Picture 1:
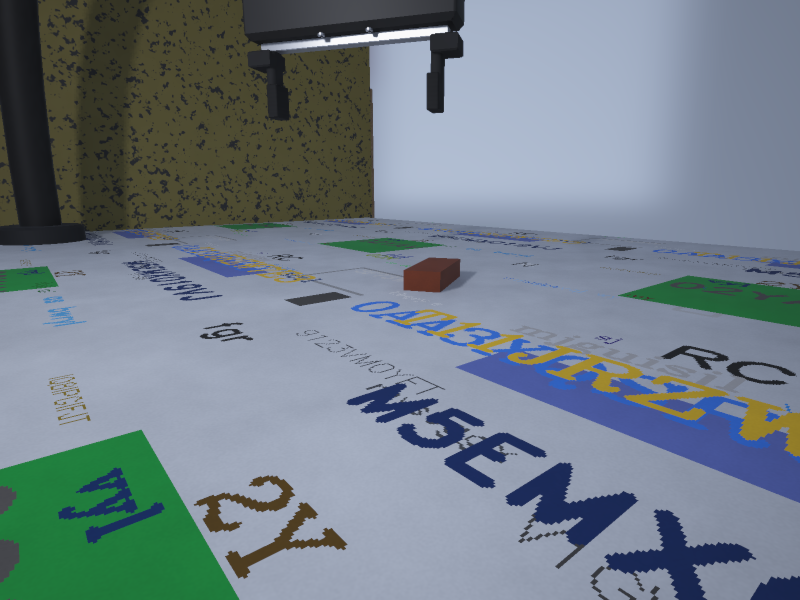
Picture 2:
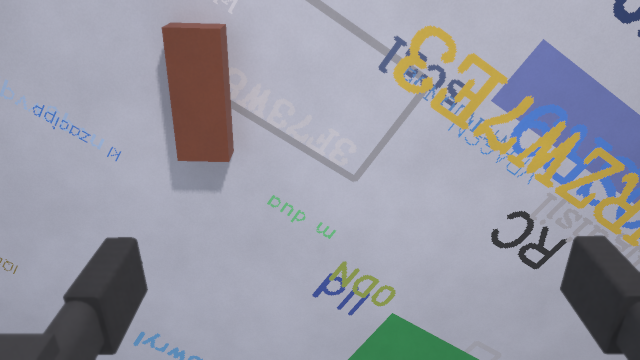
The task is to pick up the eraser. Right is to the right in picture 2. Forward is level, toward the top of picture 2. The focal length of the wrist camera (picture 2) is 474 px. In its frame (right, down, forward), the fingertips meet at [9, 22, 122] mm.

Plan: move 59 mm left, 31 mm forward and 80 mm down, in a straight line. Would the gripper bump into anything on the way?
No

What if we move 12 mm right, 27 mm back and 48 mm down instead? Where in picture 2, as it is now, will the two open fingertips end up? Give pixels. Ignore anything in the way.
[231, 246] and [523, 246]

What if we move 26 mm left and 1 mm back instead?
[45, 268] and [465, 267]

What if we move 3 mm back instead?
[145, 273] and [563, 272]
